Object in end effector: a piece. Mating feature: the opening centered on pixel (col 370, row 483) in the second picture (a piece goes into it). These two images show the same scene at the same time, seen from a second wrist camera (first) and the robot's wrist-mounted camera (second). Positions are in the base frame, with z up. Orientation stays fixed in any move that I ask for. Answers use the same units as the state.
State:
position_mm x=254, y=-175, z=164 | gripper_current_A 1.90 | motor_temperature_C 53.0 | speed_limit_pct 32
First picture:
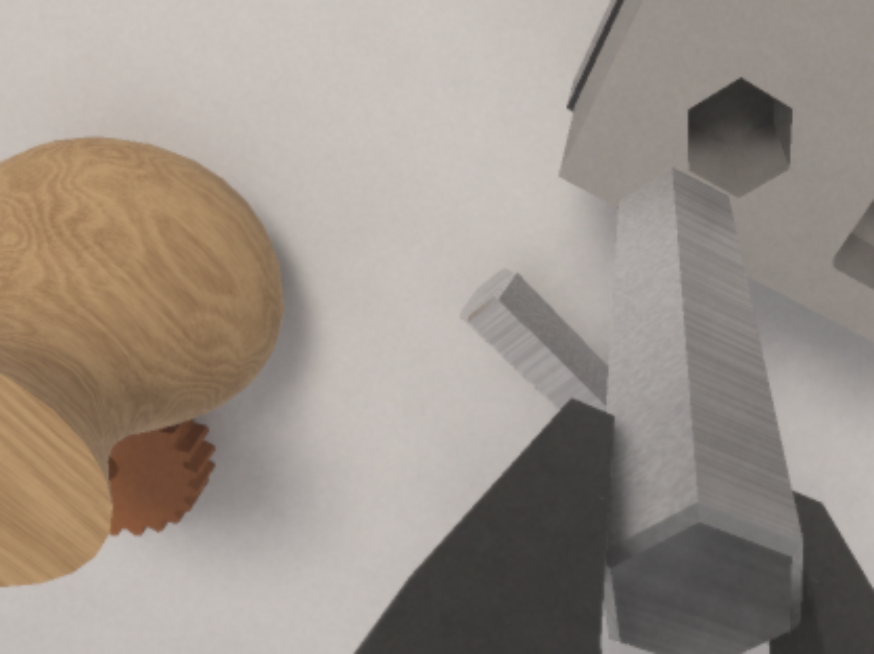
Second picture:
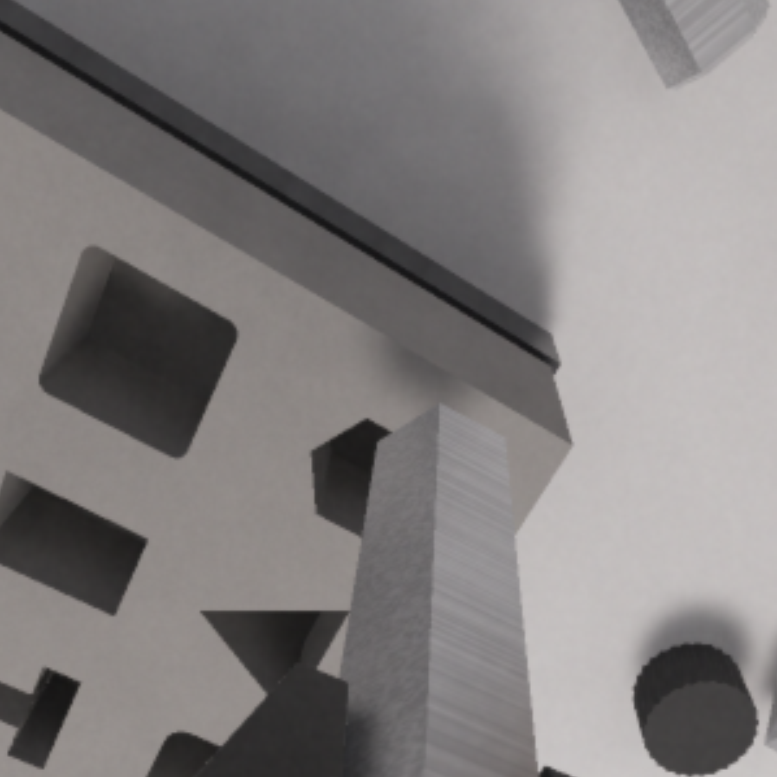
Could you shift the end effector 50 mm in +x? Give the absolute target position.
x=304, y=-175, z=164
